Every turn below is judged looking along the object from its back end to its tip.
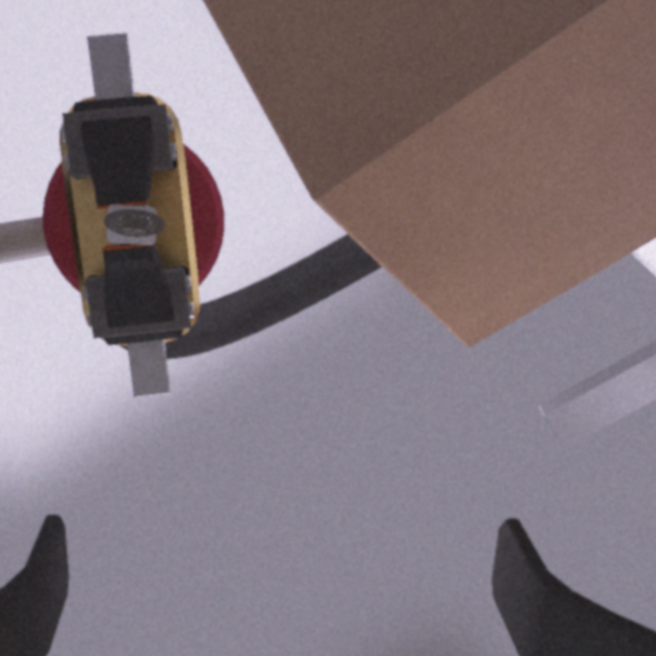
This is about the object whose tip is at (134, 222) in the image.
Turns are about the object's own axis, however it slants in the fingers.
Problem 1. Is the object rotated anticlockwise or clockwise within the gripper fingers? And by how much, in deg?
anticlockwise, 9°

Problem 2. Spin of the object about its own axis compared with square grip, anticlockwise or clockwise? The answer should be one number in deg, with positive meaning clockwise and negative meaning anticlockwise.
-9
